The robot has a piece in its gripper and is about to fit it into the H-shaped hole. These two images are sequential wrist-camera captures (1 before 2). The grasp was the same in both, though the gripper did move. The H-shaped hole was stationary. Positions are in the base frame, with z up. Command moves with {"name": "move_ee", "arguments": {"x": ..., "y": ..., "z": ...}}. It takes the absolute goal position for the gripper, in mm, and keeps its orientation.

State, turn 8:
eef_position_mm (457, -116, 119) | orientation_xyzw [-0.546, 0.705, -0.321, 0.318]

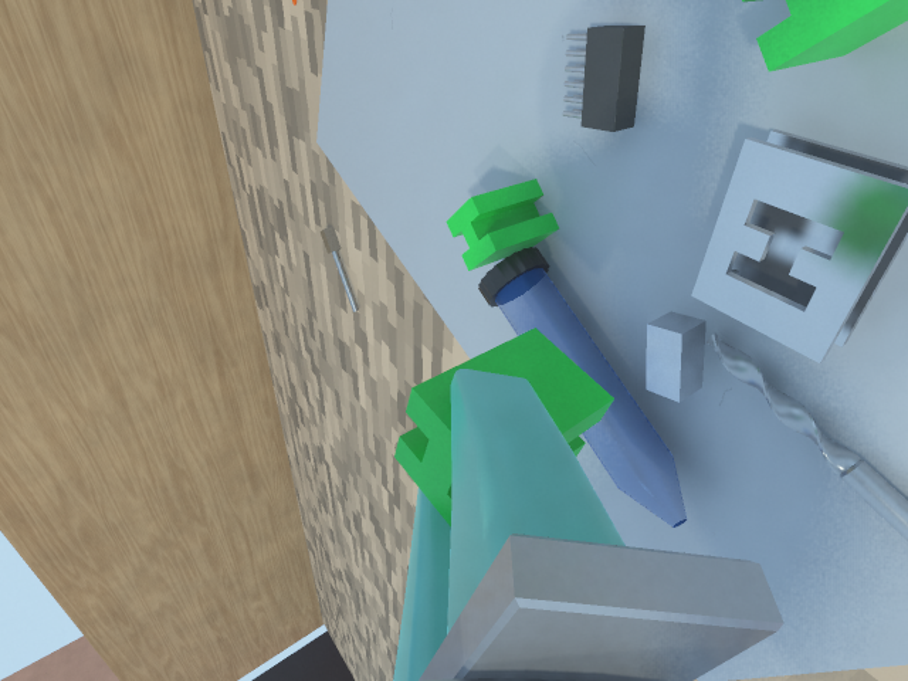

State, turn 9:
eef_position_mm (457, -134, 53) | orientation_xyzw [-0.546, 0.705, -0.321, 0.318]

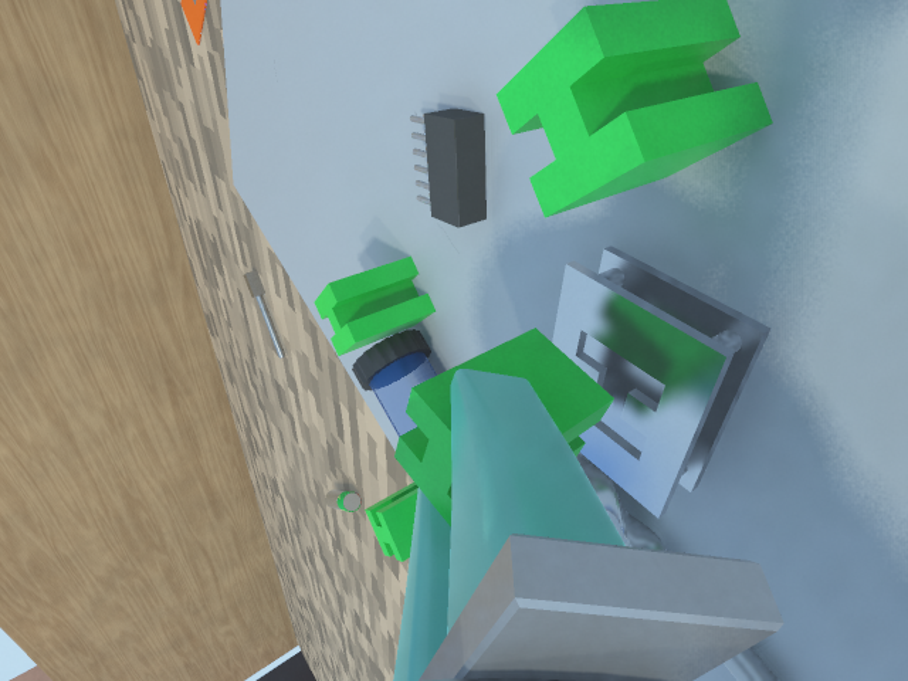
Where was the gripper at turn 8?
(457, -116, 119)
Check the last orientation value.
[-0.546, 0.705, -0.321, 0.318]
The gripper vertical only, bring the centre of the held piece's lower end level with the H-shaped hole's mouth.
{"name": "move_ee", "arguments": {"x": 457, "y": -134, "z": 41}}
